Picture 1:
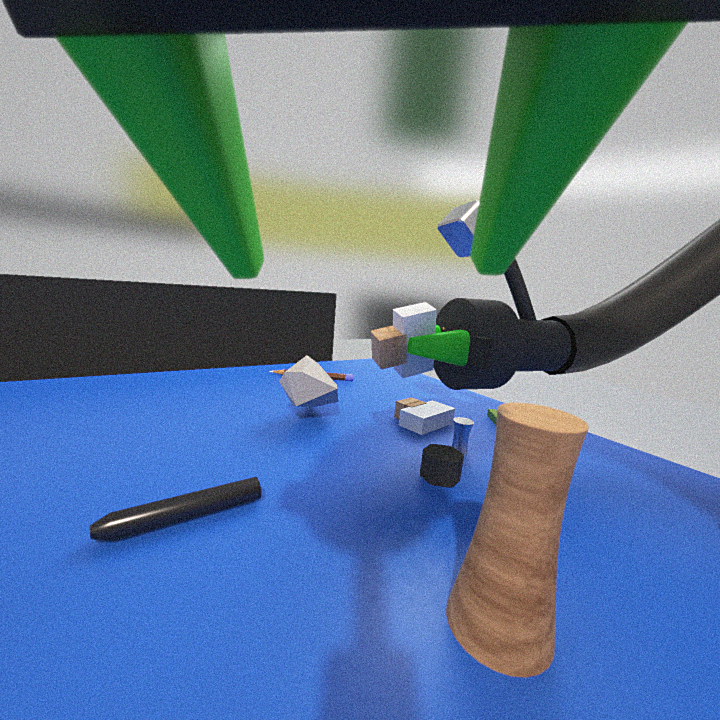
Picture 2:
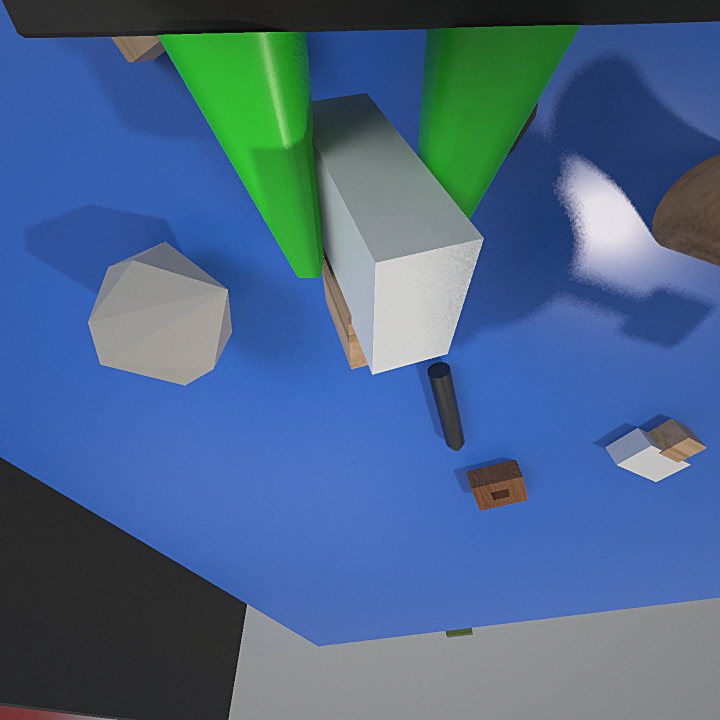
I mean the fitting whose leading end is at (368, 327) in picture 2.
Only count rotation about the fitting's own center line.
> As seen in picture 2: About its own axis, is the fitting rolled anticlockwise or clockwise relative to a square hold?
Anticlockwise
